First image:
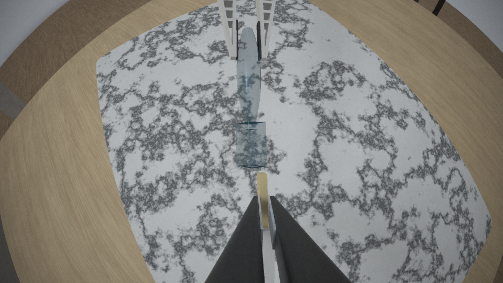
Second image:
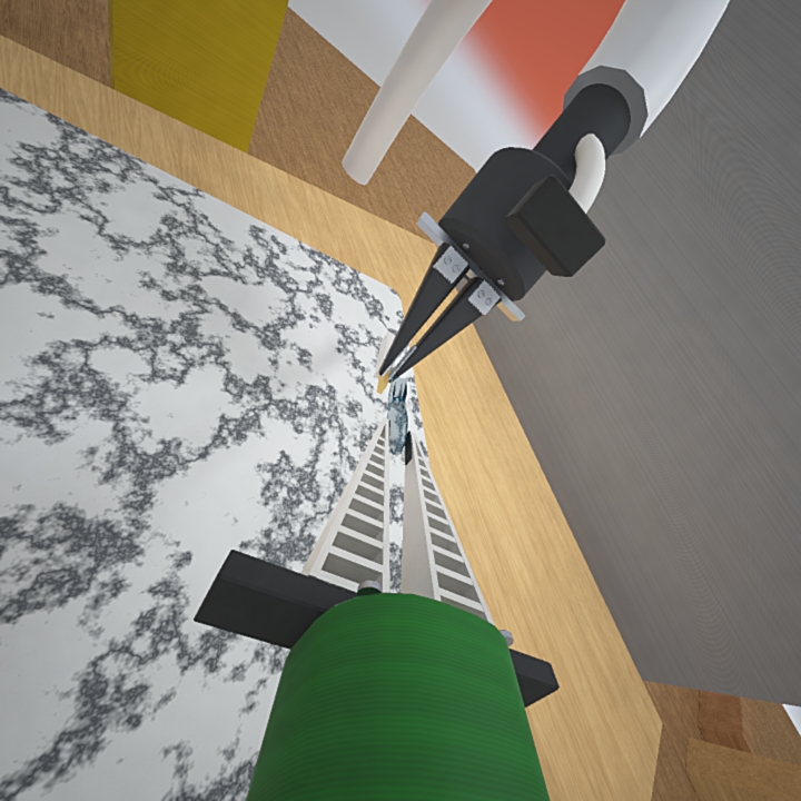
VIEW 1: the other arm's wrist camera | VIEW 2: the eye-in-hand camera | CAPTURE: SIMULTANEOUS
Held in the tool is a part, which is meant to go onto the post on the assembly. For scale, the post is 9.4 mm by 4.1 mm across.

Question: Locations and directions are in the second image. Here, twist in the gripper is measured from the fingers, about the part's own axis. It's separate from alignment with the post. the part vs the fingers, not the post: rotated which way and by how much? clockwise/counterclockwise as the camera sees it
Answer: counterclockwise, 19°
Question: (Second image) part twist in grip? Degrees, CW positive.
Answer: -19°
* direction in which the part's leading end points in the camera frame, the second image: [-0.01, -0.44, 0.90]
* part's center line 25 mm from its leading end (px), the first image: (249, 118)
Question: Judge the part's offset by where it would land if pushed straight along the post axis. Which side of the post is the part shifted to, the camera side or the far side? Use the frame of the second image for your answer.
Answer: The camera side, 4.5 mm.
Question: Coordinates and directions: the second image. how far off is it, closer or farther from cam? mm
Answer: closer, 4.5 mm
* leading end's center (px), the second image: (397, 386)
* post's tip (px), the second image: (382, 388)
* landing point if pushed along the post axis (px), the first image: (251, 176)
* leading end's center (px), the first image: (251, 166)
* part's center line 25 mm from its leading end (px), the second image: (397, 402)
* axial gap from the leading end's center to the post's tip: 5.4 mm
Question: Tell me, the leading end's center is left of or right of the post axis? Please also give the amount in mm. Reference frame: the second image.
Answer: 10.8 mm right
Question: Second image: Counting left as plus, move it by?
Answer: 10.8 mm
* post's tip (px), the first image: (262, 173)
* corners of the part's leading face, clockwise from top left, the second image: (392, 375), (406, 378), (401, 397), (387, 395)
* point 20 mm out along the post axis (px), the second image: (380, 400)
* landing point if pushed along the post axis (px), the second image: (397, 383)
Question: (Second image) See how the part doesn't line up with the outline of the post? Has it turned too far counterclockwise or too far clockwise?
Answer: counterclockwise
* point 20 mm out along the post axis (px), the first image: (261, 138)
